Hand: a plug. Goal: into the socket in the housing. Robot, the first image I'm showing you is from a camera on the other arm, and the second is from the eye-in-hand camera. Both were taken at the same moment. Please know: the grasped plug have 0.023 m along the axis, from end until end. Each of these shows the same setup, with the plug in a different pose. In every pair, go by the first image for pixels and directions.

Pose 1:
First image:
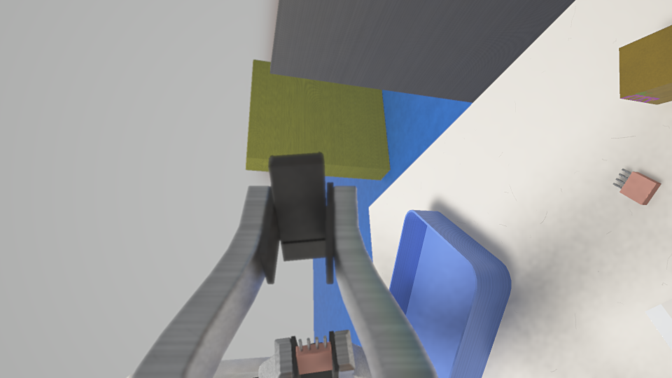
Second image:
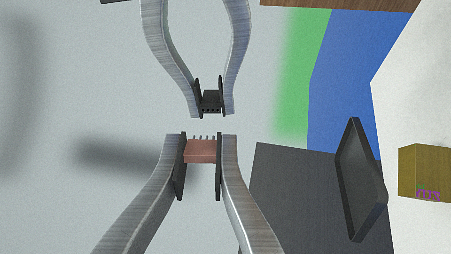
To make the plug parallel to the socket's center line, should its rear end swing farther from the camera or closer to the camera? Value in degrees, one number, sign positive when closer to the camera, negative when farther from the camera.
-3
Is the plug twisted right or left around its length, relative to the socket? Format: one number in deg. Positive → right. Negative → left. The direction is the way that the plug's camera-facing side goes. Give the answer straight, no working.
2
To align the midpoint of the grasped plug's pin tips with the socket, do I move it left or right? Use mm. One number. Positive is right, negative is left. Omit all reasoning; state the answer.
0.8
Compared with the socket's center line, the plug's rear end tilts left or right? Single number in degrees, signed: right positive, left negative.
0

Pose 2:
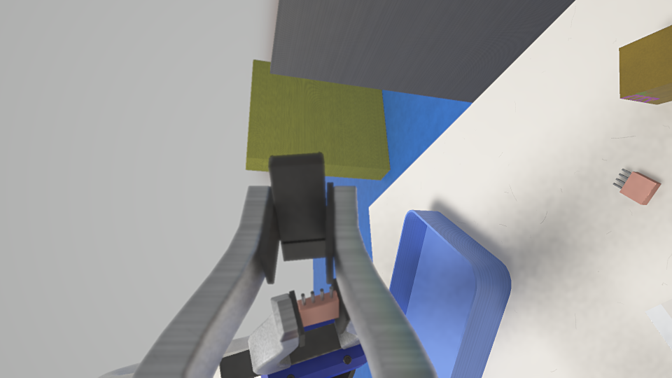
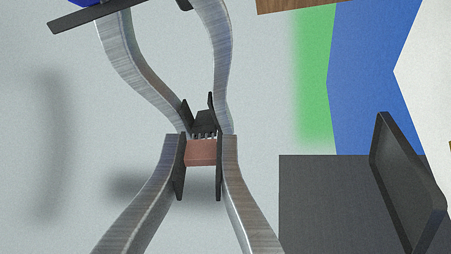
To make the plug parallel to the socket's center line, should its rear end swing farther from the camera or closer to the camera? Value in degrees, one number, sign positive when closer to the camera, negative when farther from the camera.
10
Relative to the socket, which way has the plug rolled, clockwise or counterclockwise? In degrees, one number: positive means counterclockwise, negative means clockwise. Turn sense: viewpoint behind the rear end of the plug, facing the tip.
-9
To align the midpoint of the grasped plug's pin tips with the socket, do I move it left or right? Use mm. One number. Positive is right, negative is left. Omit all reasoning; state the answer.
-2.8

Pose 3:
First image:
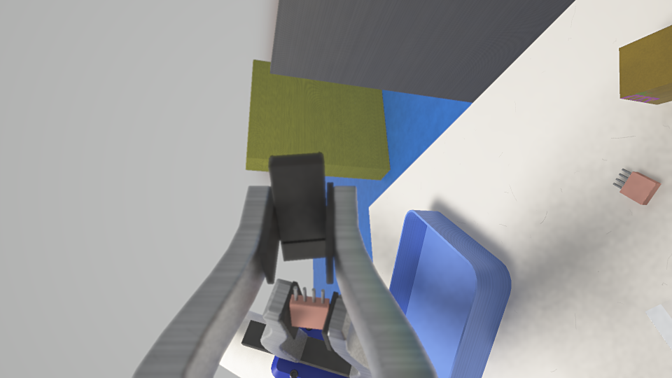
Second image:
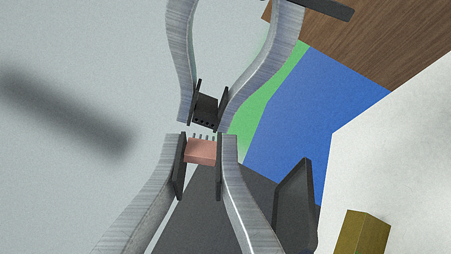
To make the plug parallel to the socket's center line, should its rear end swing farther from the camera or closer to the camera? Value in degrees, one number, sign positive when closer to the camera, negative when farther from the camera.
-1
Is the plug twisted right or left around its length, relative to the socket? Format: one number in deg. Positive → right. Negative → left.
-13
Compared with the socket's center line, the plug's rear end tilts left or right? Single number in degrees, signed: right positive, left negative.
-2

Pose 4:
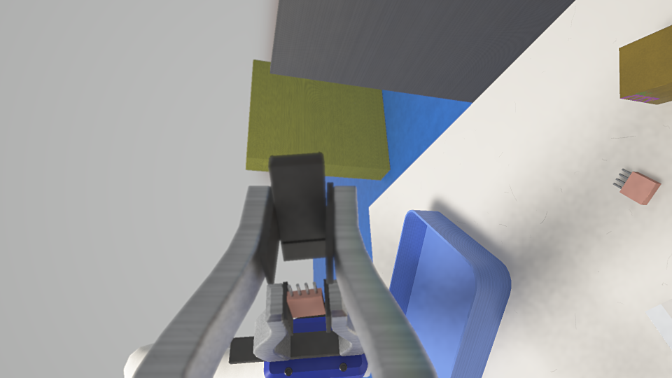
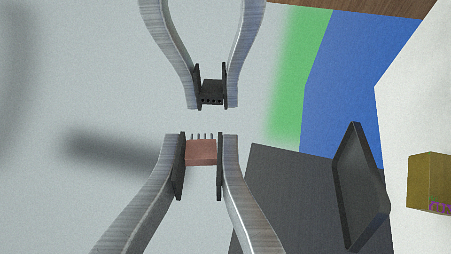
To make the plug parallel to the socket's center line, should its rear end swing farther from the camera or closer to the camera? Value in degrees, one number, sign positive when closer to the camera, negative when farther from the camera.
4
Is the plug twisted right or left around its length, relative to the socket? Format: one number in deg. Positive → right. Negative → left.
-2
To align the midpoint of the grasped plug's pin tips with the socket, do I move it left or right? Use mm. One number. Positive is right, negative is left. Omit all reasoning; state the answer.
2.9
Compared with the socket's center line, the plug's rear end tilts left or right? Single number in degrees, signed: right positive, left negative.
5

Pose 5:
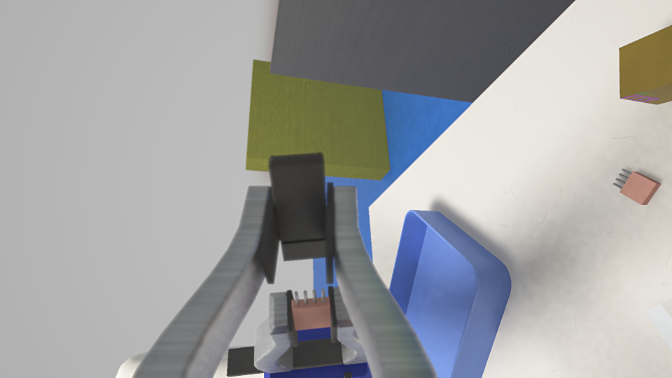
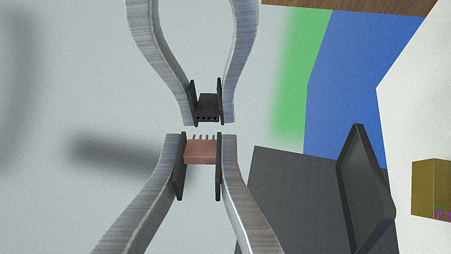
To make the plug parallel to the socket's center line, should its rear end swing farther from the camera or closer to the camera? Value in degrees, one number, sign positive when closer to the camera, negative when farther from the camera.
0
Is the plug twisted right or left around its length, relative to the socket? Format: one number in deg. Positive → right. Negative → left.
0
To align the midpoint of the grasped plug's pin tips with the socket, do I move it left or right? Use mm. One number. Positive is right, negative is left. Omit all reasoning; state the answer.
0.0
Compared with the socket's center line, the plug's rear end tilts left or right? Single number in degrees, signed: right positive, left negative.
0
